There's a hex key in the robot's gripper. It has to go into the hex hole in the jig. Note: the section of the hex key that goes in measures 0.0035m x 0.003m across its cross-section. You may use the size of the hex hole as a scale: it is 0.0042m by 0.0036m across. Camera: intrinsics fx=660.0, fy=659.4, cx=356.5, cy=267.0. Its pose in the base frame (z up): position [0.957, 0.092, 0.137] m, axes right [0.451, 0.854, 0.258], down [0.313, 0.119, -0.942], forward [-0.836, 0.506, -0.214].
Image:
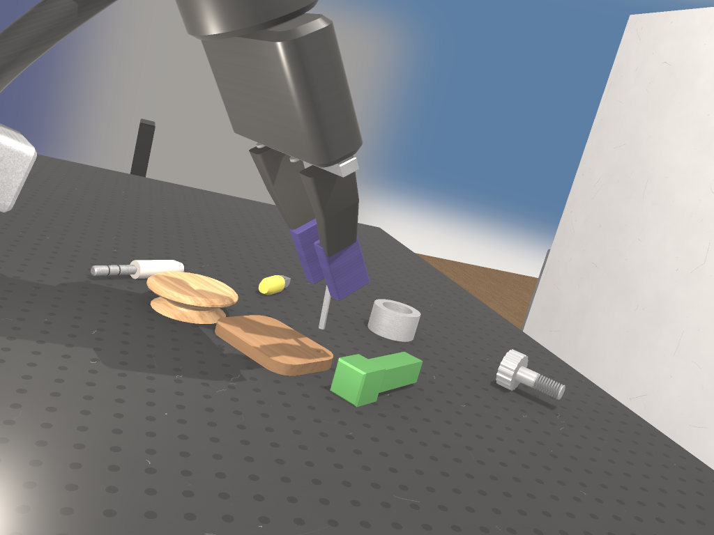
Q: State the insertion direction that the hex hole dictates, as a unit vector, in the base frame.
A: [0.00, 0.00, -1.00]

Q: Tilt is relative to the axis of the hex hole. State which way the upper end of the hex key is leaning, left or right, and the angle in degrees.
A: Left, 4.2 degrees

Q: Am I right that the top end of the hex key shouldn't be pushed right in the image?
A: No

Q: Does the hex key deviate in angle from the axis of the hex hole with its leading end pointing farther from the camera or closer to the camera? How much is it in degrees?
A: 3.0 degrees closer

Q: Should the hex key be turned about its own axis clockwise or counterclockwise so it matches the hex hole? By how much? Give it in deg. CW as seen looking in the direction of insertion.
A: Can't tell exactly from this view: probably between 34.0 degrees clockwise and 40.0 degrees counterclockwise. I'd look again from closer, or from another side.

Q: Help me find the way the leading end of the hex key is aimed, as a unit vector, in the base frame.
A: [0.08, 0.04, -1.00]

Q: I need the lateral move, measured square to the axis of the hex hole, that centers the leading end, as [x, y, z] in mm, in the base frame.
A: [-1.6, 3.9, 0.0]

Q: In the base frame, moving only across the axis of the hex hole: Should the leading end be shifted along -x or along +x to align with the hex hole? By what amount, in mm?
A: 1.6 mm -x
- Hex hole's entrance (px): (320,351)
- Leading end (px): (321,328)
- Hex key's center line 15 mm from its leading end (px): (326,302)
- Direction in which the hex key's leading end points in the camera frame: [-0.19, 0.97, 0.16]
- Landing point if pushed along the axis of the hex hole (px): (315,352)
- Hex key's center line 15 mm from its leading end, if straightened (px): (328,303)
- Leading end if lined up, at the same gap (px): (326,328)
